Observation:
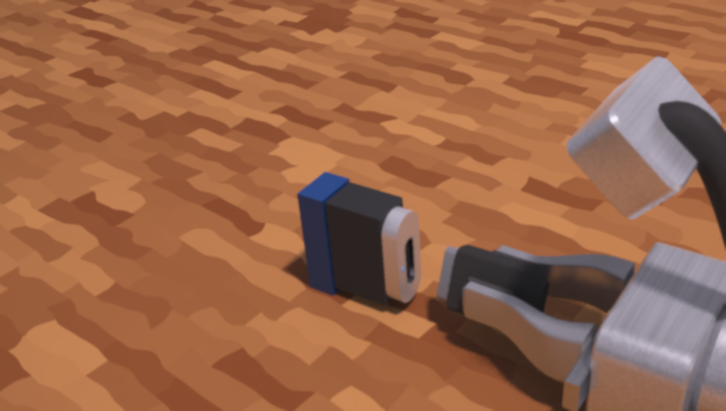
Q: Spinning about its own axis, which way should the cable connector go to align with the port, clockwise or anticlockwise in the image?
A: It should go anticlockwise.
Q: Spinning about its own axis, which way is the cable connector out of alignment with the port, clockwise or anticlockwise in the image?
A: It's out clockwise.
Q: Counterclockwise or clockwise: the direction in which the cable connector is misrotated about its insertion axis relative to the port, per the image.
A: clockwise
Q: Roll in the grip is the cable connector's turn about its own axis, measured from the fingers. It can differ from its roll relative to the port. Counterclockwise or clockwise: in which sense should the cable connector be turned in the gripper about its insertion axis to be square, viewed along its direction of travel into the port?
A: Counterclockwise
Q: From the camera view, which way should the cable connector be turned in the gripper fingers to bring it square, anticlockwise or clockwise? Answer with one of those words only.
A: anticlockwise
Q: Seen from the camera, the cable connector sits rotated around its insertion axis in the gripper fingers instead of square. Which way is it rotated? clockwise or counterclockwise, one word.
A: clockwise
